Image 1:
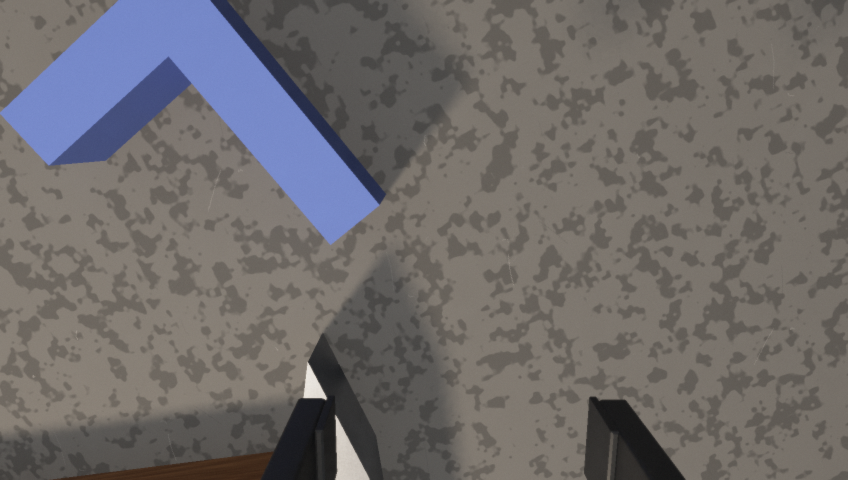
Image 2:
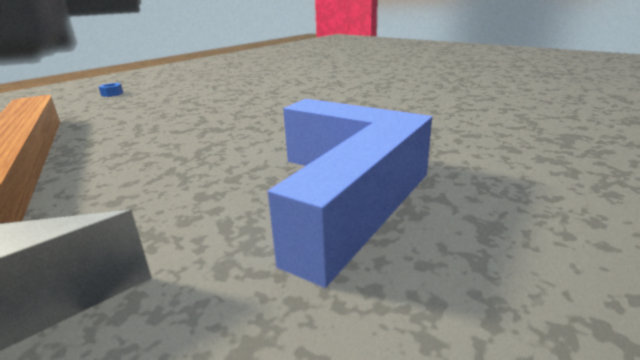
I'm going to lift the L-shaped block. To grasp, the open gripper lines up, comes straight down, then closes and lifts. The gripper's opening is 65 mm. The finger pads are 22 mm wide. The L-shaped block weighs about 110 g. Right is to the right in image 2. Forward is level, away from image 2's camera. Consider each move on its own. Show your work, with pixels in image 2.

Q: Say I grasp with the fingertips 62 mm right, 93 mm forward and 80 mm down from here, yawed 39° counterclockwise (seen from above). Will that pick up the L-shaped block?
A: Open fingertips: [309, 170] and [437, 202]
Their height above the table: 13 mm
Way in: clear.
The fingers overlap it by 20 mm from their tips.
Width at the pads: 22 mm
Once gripped, the pads press on it head-on.
Weight: about 110 g
Center of mass: [353, 163], 18 mm horizontally from the middle of where it's gripped
The pads can hold that.
Answer: Yes.

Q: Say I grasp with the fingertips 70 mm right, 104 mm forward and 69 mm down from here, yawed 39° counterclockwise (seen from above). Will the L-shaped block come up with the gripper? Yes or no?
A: Open fingertips: [323, 142] and [449, 168]
Their height above the table: 24 mm
Way in: clear.
The fingers overlap it by 10 mm from their tips.
Width at the pads: 22 mm
Once gripped, the pads press on it head-on.
Weight: about 110 g
Center of mass: [353, 163], 14 mm horizontally from the middle of where it's gripped
The pads can hold that.
Answer: Yes

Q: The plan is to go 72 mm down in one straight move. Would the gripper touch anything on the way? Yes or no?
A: Path of the gripper's tip: [48, 27] to [153, 342]
Height above the table: 93 mm to 21 mm
Nothing is in the way.
Answer: No

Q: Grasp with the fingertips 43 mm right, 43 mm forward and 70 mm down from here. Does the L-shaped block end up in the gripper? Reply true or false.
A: Open fingertips: [301, 188] and [365, 294]
Their height above the table: 23 mm
Way in: a finger hits the L-shaped block at [325, 160].
Answer: false

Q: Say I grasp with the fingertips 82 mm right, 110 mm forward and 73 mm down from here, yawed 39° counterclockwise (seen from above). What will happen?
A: Open fingertips: [346, 143] and [471, 168]
Their height above the table: 20 mm
Way in: a finger hits the L-shaped block at [355, 114].
Answer: A finger hits the L-shaped block on the way in.
